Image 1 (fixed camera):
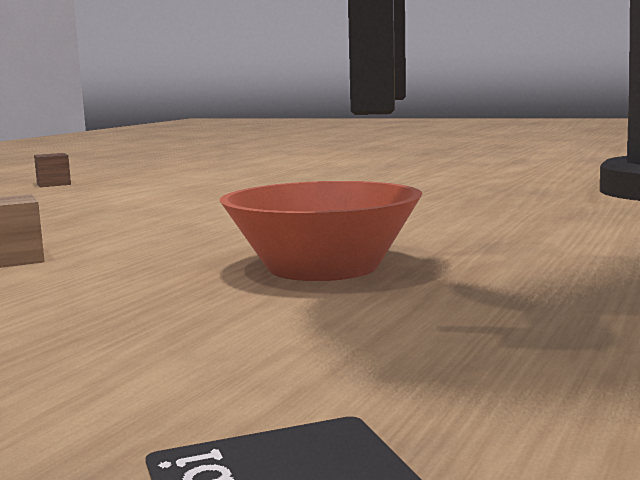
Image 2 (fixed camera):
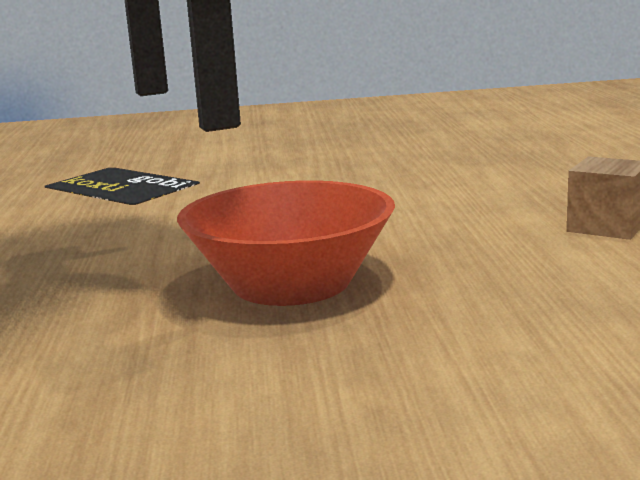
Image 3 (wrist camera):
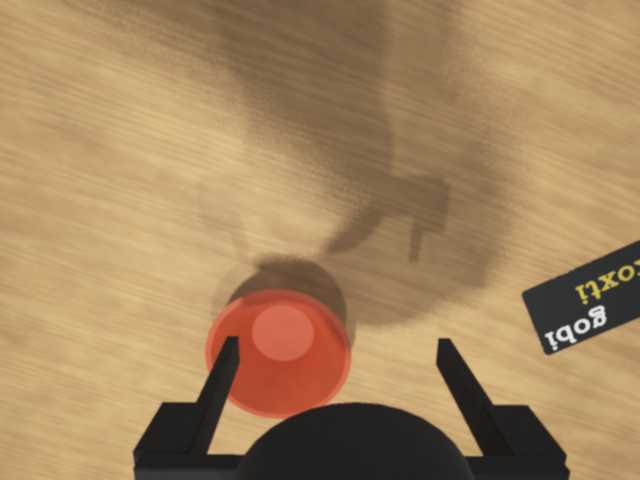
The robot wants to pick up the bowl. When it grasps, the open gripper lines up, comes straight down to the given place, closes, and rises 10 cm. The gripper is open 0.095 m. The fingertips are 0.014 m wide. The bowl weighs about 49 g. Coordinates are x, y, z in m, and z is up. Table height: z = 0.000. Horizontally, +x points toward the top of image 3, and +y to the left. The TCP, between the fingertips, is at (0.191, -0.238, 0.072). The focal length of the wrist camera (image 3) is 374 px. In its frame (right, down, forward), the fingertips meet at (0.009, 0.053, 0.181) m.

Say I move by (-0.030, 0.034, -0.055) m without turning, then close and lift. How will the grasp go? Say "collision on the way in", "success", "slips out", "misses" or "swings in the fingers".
success
